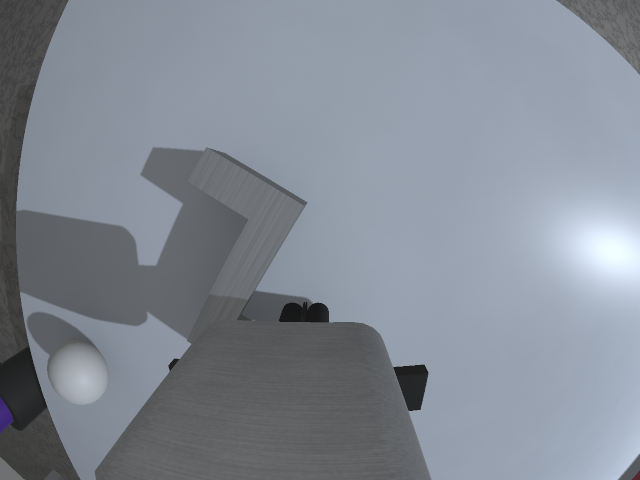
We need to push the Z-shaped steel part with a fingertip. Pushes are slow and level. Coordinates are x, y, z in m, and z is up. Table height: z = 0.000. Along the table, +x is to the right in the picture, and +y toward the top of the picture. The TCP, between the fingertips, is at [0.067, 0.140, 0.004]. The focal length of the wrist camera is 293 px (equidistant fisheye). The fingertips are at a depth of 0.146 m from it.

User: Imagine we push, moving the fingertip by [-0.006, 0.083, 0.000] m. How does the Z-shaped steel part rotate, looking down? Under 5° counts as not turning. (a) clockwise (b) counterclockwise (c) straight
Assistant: b
